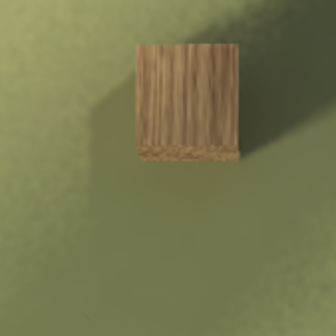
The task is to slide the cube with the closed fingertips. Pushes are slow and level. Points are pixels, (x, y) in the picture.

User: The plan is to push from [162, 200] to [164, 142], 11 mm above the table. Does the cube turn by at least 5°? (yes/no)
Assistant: yes
